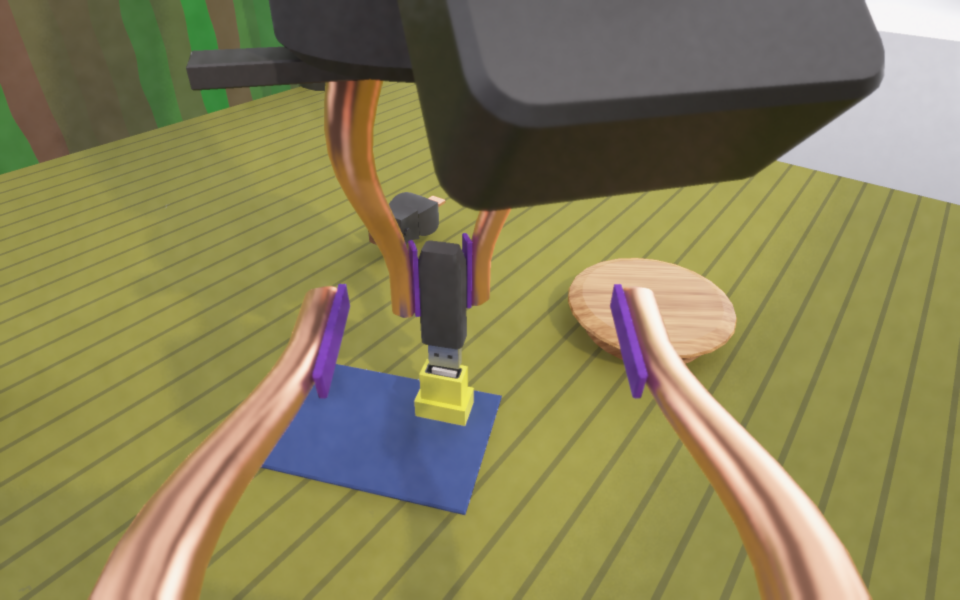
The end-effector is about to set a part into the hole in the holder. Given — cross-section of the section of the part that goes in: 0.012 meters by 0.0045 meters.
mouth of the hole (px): (443, 370)
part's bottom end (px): (445, 363)
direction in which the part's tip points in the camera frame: [-0.01, 0.81, 0.59]
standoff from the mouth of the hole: 2 mm
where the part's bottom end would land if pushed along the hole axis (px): (445, 366)
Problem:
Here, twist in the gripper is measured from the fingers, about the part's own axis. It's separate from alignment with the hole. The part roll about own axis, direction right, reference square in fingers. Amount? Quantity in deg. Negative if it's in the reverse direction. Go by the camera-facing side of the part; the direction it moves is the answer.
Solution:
-30
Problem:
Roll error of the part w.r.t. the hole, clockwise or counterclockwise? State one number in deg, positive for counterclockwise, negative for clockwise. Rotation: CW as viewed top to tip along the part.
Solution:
2
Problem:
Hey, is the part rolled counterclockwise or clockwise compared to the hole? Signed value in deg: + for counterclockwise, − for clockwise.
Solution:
2
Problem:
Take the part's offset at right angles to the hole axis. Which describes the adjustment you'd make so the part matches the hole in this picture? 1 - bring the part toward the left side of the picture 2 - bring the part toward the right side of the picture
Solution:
1
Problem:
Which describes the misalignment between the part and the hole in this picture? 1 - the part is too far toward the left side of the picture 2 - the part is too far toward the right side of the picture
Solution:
2
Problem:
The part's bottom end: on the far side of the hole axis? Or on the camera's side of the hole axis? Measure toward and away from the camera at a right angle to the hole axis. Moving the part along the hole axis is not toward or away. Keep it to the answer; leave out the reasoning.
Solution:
far side
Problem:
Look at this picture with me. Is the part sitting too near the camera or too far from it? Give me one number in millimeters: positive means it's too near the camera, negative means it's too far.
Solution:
-2 mm
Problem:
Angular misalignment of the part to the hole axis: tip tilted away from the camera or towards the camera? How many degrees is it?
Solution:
0°
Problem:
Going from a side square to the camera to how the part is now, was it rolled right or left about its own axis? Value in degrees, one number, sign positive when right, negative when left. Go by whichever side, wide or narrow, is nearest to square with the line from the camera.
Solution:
-17
